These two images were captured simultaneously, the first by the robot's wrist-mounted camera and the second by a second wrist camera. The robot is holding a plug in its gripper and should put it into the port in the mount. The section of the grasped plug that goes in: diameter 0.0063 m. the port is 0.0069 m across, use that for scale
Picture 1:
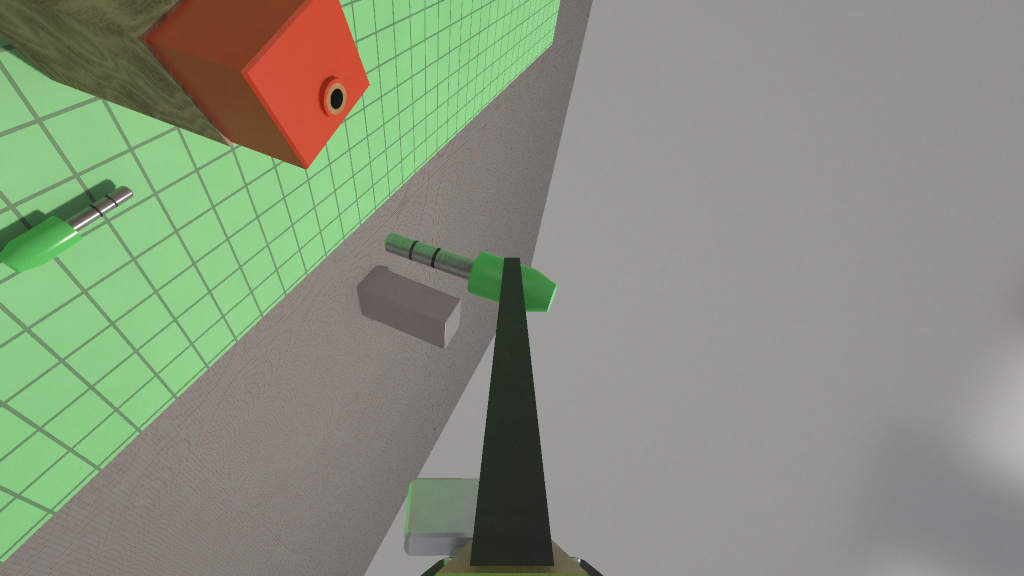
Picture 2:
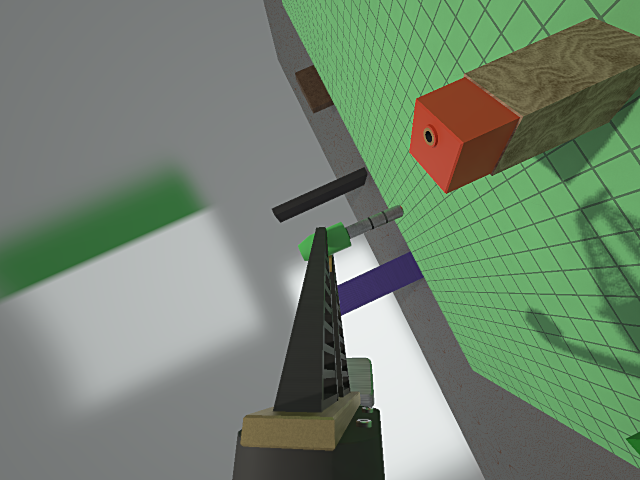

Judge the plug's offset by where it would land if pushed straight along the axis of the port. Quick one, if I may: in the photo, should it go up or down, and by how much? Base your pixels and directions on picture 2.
Up, 29.8 mm
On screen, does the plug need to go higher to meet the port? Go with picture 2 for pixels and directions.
Yes
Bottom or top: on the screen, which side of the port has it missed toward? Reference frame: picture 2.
bottom
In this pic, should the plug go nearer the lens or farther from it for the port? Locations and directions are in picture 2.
Farther
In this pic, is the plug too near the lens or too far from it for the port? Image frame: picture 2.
Too near
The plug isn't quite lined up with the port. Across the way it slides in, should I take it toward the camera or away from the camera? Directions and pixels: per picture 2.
away
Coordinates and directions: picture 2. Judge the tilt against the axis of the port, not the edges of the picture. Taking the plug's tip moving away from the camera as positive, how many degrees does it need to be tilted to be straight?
2°
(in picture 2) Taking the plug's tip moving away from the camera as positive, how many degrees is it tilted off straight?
-2°
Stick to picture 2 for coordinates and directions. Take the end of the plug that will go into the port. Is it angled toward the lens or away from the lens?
Toward the lens
